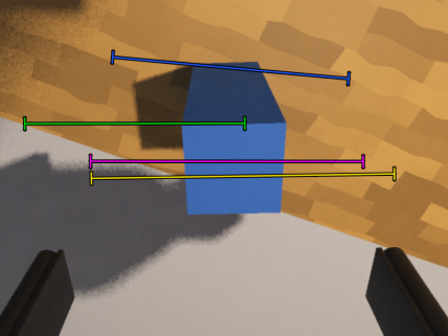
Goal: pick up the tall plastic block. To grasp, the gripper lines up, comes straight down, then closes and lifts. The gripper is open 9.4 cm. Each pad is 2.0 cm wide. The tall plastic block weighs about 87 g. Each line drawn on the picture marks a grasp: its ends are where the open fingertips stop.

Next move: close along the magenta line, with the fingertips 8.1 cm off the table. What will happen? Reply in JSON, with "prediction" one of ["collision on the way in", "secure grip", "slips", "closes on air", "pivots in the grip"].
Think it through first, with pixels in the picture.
Open fingertips: (90, 161) and (363, 161)
Way in: clear.
The fingers overlap it by 0.5 cm from their tips.
Width at the pads: 3.2 cm
Once gripped, the pads press on it head-on.
Weight: about 87 g
Center of mass: (229, 124), 0.1 cm horizontally from the middle of where it's gripped
The pads can hold that.
Answer: {"prediction": "secure grip"}
